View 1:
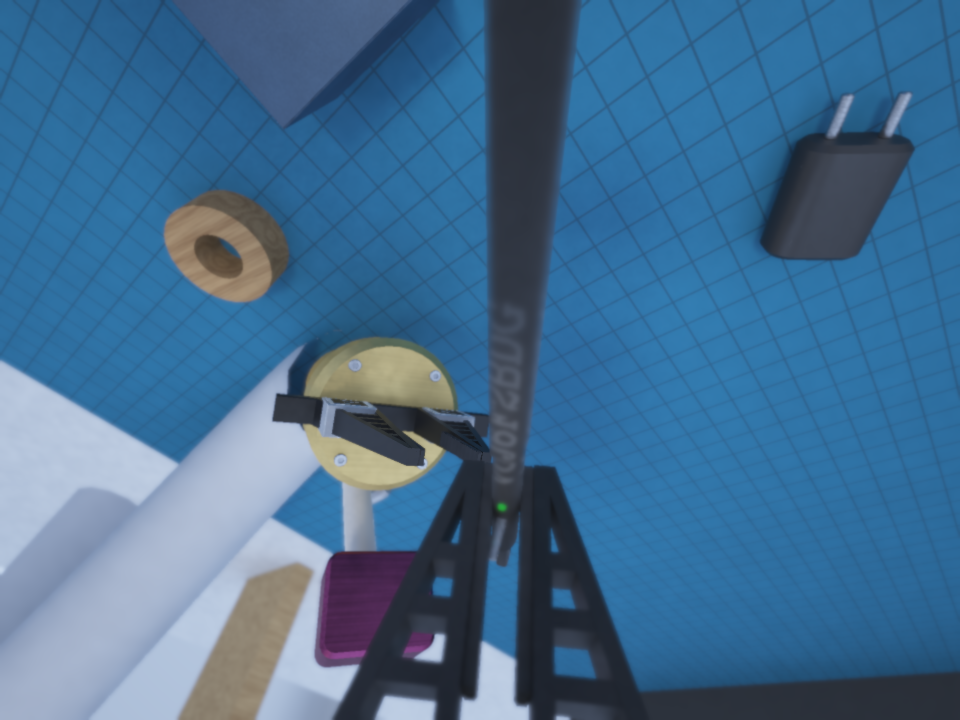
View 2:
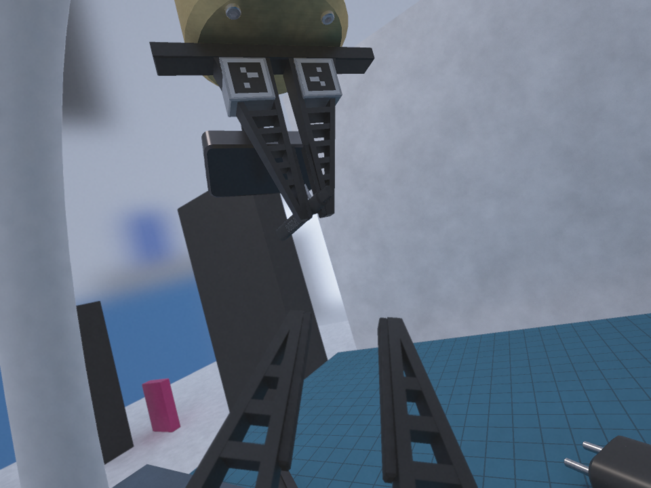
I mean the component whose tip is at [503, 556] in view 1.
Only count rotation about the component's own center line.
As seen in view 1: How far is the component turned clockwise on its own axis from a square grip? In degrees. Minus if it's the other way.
11

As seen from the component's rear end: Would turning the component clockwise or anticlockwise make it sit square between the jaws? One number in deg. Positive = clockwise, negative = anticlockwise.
-11

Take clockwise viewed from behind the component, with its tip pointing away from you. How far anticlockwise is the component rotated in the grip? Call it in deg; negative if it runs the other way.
-11

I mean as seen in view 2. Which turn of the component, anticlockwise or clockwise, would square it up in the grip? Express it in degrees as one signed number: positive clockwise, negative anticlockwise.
11
